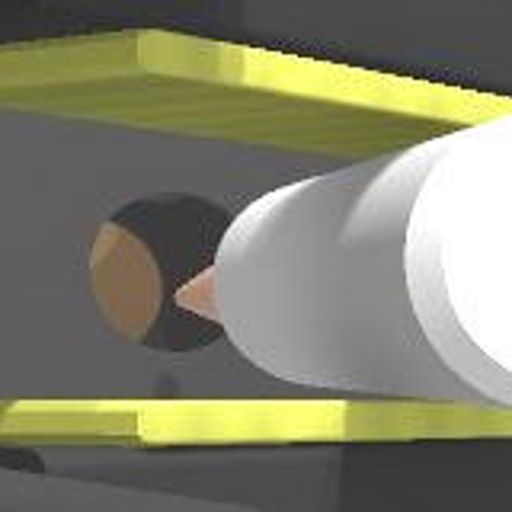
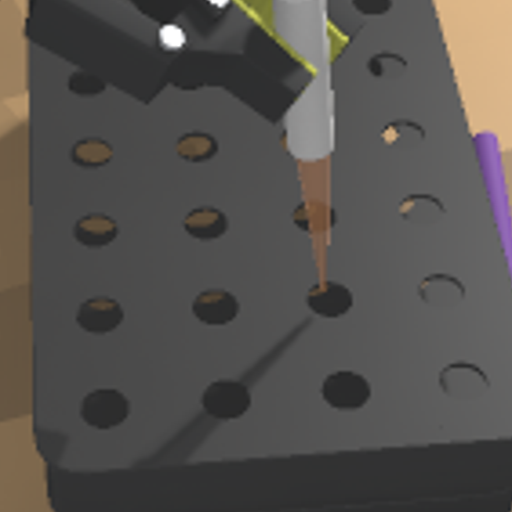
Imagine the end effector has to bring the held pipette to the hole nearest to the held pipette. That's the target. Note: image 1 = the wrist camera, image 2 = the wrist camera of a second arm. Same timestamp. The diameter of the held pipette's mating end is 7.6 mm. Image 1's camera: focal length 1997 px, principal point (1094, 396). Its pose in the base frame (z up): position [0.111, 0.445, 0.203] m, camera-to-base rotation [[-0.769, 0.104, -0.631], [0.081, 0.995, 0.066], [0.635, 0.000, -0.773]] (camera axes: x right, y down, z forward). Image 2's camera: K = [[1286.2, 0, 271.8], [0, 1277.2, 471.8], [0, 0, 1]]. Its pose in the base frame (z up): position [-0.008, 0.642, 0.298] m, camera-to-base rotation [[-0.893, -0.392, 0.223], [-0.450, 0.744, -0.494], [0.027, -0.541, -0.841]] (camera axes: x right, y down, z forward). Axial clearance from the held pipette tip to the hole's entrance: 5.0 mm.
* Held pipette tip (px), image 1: (186, 297)
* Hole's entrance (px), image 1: (177, 272)
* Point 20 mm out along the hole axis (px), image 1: (262, 257)
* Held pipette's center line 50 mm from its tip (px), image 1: (333, 283)
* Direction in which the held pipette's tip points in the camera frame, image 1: [-0.53, -0.03, 0.85]
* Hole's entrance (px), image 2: (329, 299)
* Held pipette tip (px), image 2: (324, 290)
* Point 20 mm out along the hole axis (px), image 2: (334, 245)
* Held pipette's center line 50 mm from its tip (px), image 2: (310, 134)
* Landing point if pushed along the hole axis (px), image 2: (323, 303)
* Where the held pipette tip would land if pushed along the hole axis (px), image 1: (167, 300)
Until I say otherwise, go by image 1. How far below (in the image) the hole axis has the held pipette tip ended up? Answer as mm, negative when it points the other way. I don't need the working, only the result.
+2.1
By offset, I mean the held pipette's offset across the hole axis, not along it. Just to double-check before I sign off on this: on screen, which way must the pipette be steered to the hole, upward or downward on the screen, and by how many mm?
Upward, 2.1 mm
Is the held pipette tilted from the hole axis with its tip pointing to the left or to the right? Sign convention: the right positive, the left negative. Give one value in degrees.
+7
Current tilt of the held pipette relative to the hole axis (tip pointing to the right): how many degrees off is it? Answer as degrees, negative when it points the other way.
+7
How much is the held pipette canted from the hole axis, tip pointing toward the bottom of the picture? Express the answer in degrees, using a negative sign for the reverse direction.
-2
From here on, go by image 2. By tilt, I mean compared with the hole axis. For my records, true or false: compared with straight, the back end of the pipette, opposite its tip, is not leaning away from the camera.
False
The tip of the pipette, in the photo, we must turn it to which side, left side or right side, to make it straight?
left
